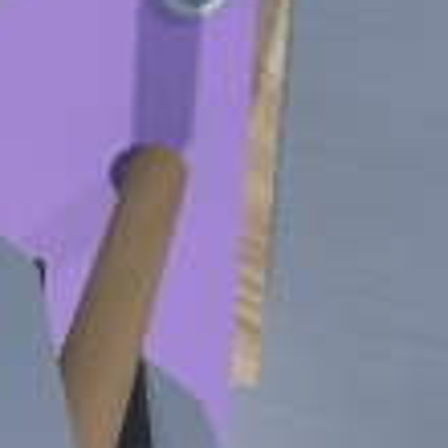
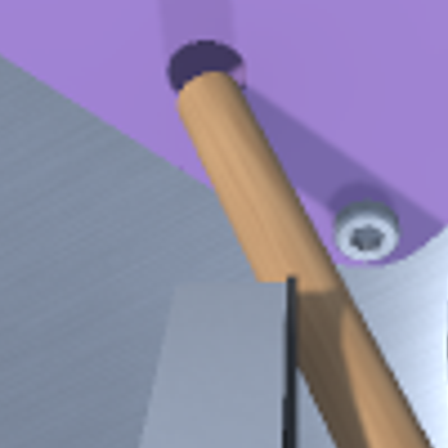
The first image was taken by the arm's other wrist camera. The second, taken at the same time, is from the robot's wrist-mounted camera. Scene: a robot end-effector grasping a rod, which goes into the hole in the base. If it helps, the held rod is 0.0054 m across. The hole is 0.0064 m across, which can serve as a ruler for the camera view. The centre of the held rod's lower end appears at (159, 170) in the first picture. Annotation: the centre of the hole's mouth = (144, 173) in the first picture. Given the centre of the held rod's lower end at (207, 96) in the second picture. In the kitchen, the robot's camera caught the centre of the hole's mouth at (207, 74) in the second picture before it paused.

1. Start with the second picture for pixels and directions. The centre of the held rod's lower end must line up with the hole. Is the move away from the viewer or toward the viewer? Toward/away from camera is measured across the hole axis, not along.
toward
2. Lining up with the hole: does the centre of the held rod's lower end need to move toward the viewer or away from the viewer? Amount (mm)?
toward, 1.6 mm
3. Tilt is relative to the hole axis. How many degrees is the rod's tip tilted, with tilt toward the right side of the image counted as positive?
-20°
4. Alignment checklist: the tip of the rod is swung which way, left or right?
left
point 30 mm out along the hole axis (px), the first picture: (177, 421)
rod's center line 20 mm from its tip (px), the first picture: (127, 268)
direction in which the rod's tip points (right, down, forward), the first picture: [0.23, -0.30, 0.93]
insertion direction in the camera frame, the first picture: [0.00, -0.55, 0.84]
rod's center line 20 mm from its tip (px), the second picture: (286, 254)
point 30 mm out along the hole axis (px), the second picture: (182, 341)
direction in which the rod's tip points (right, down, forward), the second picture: [-0.34, -0.52, 0.79]
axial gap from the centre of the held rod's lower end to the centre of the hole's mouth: 0.9 mm
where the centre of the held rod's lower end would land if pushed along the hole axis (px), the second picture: (207, 90)
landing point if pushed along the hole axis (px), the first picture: (158, 164)
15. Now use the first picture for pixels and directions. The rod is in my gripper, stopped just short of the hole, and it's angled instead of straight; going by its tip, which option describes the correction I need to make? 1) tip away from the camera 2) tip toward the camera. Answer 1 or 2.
2
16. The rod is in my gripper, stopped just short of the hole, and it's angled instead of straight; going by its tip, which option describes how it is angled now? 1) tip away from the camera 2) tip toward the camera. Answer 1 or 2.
1
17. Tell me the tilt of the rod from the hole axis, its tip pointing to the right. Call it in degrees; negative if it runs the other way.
+10
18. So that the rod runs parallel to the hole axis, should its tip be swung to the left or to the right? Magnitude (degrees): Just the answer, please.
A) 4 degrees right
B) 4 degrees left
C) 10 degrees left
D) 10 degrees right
C
